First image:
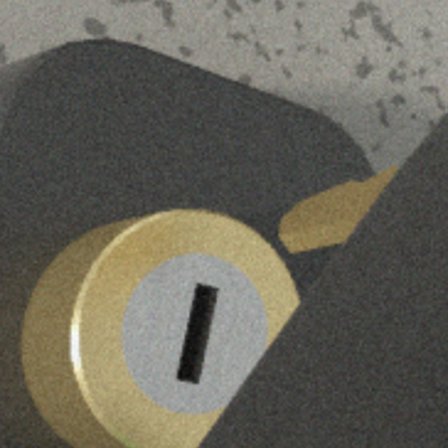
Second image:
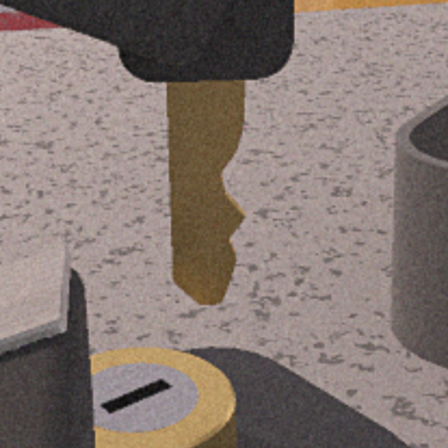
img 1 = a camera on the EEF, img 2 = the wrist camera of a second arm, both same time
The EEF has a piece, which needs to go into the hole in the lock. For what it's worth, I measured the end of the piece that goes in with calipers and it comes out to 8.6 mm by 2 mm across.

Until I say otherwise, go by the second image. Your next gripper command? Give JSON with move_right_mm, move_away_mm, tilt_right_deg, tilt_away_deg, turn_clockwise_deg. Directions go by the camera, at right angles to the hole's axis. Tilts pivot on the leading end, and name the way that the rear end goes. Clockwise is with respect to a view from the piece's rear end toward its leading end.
{"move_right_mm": -9.3, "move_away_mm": -4.5, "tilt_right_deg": -1, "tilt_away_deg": -1, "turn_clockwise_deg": -37}
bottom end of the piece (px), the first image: [296, 219]
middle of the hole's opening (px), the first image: [197, 333]
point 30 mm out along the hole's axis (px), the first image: [406, 307]
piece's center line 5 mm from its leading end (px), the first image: [329, 211]
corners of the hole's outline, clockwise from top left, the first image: [196, 282], [219, 288], [198, 384], [175, 380]
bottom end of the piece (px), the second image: [210, 300]
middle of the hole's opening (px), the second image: [136, 396]
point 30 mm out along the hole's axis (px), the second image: [120, 158]
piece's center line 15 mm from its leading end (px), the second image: [207, 182]
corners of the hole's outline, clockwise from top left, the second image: [98, 405], [161, 378], [173, 387], [110, 414]
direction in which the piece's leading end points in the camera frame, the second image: [0.05, 0.94, 0.33]
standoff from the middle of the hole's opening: 10 mm
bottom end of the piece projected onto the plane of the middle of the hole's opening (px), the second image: [213, 372]
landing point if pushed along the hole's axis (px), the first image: [235, 231]
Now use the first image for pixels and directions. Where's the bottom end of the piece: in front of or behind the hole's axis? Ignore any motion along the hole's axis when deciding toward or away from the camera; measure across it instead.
behind
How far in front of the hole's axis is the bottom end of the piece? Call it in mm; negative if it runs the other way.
-5
